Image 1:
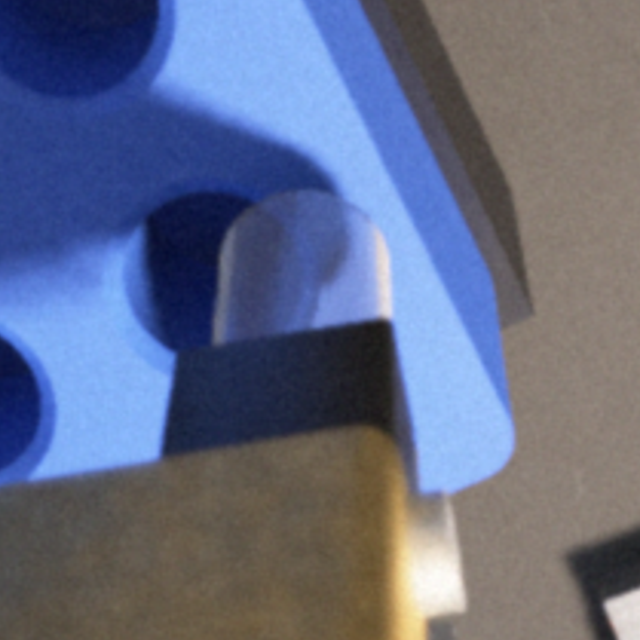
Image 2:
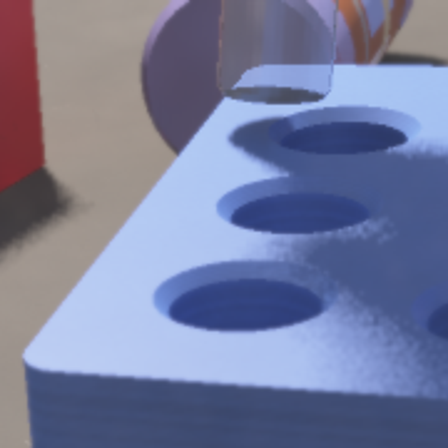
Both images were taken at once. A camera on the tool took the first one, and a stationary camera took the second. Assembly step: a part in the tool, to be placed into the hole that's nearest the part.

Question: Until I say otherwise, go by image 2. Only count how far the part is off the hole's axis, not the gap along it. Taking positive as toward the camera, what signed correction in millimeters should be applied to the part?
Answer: +2.0 mm

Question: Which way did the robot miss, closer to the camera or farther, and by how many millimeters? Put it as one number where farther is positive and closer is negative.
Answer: +2.0 mm

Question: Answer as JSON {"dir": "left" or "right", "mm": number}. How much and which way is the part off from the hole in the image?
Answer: {"dir": "left", "mm": 7.5}

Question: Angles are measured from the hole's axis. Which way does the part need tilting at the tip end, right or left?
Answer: Right

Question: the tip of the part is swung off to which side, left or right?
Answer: left

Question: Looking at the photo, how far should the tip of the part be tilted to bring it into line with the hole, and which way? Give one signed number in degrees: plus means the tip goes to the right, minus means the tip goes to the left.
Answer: 4°

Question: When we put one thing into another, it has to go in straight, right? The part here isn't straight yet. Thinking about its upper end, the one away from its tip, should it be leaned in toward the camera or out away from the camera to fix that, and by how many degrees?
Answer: In toward the camera, 7 degrees.

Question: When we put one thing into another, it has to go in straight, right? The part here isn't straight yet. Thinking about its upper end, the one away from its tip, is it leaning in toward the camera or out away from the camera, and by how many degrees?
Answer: Out away from the camera, 7 degrees.

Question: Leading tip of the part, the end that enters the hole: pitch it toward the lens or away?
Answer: Away
